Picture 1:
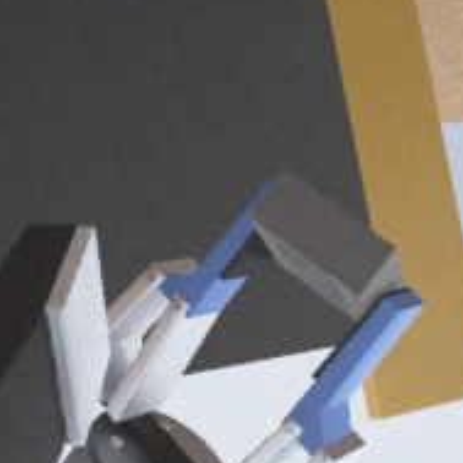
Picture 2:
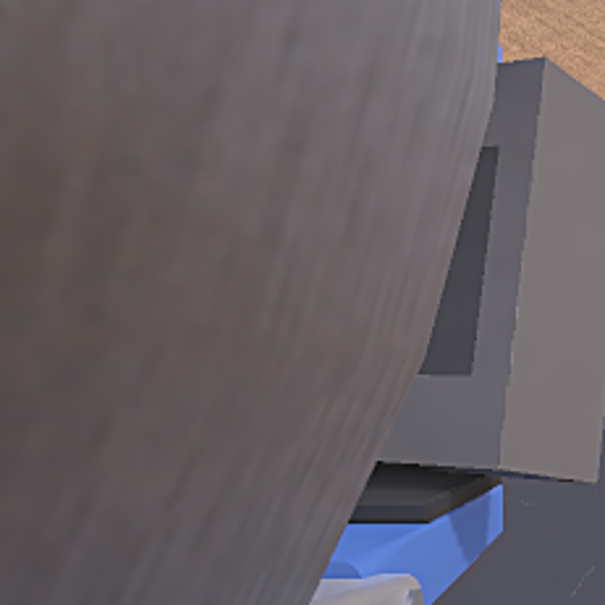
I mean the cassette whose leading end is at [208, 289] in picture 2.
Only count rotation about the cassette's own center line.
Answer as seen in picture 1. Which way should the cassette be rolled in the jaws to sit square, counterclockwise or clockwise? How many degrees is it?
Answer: 9° clockwise

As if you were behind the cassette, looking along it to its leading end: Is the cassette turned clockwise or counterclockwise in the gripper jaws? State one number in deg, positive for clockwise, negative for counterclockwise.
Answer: 9

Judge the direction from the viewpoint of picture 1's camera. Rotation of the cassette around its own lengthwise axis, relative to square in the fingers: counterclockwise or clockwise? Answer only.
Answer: Counterclockwise

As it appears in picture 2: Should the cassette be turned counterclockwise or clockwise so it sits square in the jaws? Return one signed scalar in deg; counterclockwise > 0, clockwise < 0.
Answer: 9
